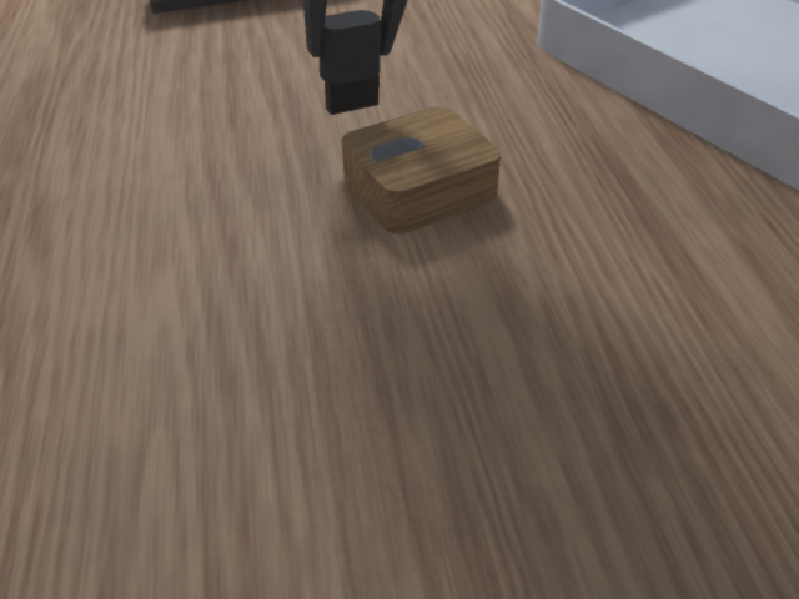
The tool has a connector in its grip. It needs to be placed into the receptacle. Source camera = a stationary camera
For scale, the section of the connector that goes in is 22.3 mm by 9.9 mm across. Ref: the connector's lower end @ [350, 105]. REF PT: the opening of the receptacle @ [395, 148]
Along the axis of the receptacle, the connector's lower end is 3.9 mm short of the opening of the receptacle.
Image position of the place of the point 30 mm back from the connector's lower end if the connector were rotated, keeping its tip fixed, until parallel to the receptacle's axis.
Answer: [346, 38]
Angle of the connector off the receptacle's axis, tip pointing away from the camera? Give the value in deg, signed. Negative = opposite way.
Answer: -1
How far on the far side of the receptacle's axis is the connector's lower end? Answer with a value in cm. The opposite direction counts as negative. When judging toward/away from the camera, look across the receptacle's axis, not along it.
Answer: 2.88
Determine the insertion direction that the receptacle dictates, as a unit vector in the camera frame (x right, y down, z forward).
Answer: [0.01, 0.73, 0.68]
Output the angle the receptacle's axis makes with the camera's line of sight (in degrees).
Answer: 58°
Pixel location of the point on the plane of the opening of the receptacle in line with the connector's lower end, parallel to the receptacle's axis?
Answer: [351, 113]
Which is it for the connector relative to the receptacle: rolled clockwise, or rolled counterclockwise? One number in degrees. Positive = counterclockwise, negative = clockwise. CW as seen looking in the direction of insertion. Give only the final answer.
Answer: -2
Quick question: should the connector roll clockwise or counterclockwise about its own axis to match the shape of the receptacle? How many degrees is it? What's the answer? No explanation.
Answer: Counterclockwise, 2°
